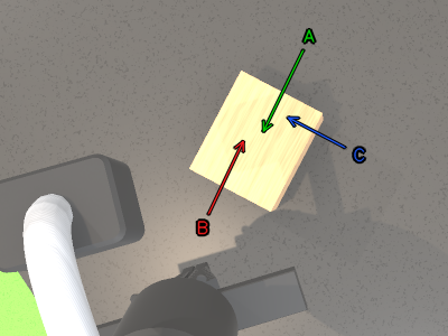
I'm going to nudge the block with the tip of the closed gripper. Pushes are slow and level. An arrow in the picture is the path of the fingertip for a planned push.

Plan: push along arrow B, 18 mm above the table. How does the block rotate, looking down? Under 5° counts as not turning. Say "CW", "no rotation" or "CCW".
CW
